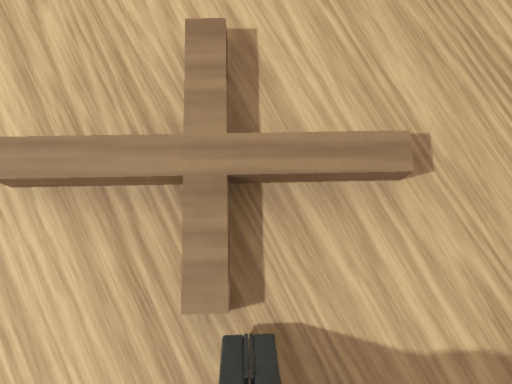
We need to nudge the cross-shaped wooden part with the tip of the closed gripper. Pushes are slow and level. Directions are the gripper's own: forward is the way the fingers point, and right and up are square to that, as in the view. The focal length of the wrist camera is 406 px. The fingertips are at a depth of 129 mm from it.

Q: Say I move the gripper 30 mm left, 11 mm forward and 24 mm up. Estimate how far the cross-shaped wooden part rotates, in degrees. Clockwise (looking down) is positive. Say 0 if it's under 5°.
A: 20
